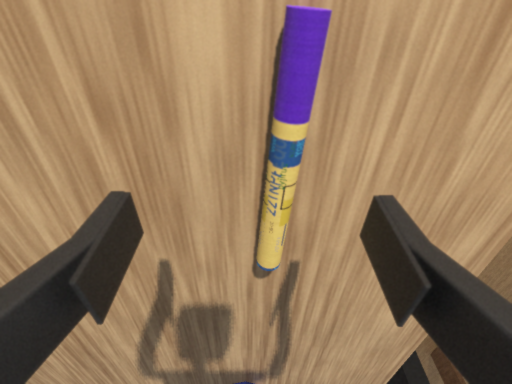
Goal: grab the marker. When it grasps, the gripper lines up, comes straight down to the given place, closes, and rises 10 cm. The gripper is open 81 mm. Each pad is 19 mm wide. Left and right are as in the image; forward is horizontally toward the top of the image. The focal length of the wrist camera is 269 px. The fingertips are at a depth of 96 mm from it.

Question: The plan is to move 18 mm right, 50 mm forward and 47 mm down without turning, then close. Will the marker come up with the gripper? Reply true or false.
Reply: true
